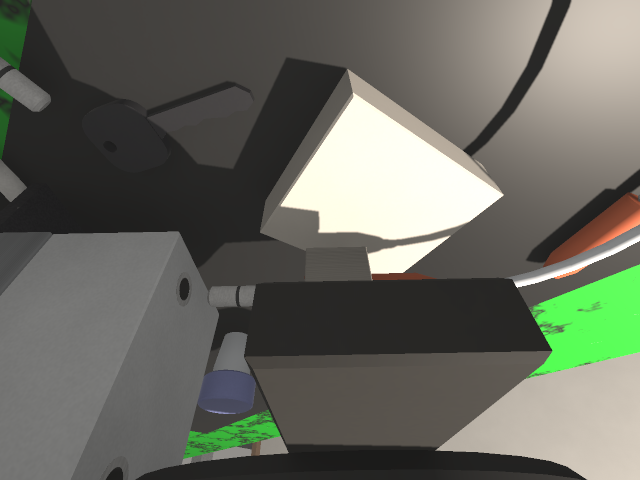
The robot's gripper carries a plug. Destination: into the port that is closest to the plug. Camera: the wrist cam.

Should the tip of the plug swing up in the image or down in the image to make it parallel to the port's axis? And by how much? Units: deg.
0 degrees

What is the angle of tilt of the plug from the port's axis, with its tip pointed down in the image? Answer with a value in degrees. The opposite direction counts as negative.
0

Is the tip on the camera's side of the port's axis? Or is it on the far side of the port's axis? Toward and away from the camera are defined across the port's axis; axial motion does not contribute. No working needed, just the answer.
far side

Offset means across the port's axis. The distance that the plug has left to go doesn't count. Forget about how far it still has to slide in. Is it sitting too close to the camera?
No
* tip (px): (209, 296)
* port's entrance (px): (184, 289)
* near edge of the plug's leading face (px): (207, 296)
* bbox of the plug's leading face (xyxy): [207, 289, 212, 303]
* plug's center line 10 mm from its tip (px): (241, 296)
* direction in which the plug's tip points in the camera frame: [-1.00, 0.02, 0.01]

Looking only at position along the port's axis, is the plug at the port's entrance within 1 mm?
no
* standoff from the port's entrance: 7.6 mm
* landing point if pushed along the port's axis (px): (185, 297)
